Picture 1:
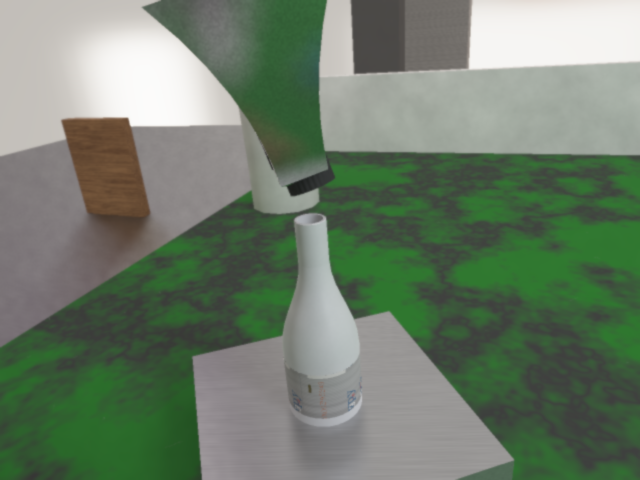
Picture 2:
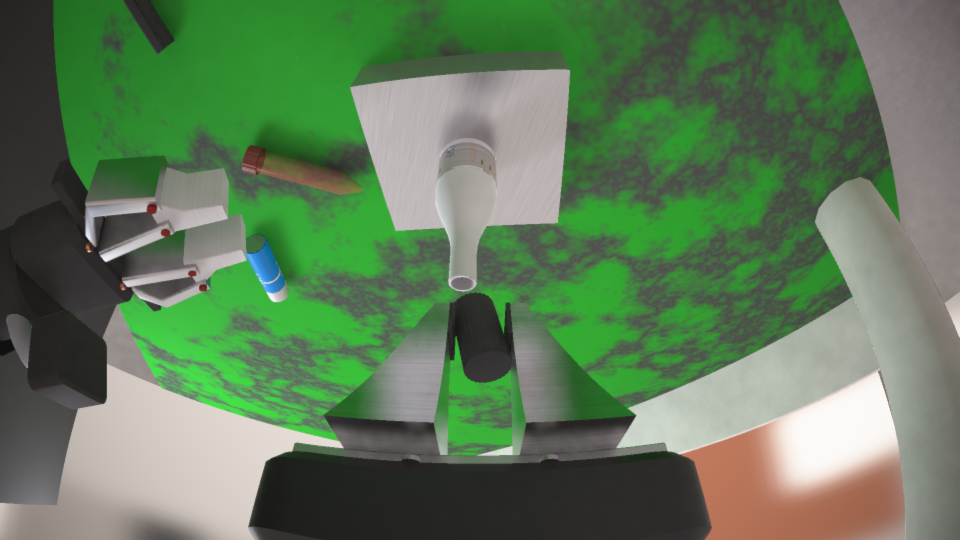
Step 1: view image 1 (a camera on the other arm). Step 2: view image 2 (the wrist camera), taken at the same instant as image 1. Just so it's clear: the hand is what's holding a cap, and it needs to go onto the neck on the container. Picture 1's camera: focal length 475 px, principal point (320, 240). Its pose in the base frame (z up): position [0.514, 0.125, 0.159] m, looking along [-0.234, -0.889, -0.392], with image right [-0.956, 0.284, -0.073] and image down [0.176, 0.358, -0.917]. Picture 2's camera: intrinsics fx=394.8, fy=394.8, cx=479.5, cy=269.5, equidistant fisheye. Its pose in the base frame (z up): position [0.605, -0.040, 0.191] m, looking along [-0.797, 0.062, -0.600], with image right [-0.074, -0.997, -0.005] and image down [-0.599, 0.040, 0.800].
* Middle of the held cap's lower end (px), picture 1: (312, 186)
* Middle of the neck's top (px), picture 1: (310, 218)
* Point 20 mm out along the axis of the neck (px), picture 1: (305, 161)
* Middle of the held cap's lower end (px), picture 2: (472, 309)
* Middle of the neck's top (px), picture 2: (462, 283)
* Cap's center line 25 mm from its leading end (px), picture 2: (485, 357)
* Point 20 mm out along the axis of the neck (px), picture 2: (460, 328)
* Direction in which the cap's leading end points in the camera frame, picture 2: [-0.19, -0.59, 0.79]
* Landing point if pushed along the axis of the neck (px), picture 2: (473, 287)
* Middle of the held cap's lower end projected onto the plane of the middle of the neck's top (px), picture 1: (315, 213)

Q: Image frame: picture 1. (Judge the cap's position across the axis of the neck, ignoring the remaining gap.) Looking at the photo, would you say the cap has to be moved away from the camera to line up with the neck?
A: No

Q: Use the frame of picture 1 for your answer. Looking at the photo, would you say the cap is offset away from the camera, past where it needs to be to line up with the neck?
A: Yes

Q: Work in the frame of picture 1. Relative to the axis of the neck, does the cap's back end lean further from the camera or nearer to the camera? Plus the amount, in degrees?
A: Further, 9°

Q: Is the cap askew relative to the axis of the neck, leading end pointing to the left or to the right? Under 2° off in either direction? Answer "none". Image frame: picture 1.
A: Right

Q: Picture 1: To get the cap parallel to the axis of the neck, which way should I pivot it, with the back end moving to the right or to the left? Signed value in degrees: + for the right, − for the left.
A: 18
